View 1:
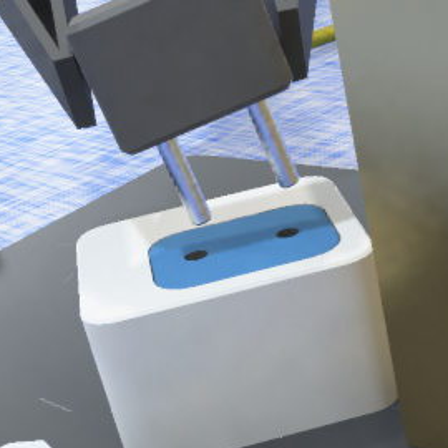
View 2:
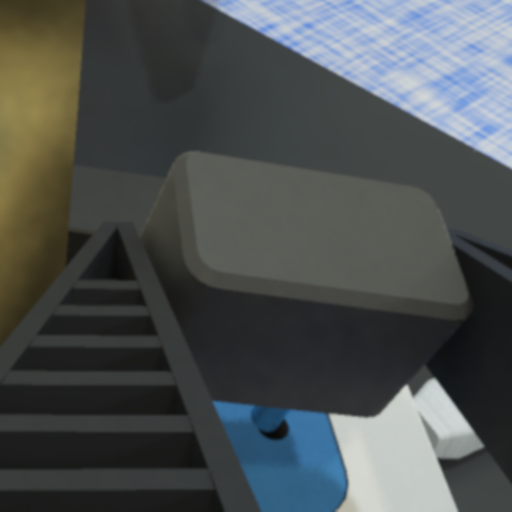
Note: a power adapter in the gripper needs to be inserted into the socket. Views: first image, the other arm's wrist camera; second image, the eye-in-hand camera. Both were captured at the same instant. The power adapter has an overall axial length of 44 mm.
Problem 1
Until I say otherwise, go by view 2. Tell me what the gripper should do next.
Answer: Swing the power adapter's top 12° left, pivoting on its tip. Roll it 2° counterclockwise, as seen from its top. Move the power adapter 2 mm right and 3 mm away from the camera. Then push it straight in.
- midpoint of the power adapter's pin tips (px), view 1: [246, 203]
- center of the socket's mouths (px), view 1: [242, 244]
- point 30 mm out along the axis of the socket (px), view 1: [207, 97]
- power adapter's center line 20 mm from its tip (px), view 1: [205, 108]
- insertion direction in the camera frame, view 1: [0.16, 0.83, 0.54]
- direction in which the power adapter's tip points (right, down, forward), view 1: [0.35, 0.82, 0.46]
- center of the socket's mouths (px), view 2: [212, 428]
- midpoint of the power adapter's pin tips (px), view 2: [202, 412]
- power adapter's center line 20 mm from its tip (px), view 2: [251, 337]
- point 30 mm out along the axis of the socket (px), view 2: [244, 297]
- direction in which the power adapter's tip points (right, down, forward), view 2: [-0.25, 0.71, 0.66]
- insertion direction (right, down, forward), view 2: [-0.07, 0.79, 0.62]
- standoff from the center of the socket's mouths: 7 mm
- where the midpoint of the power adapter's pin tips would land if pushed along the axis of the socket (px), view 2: [195, 441]
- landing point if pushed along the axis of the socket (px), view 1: [254, 237]
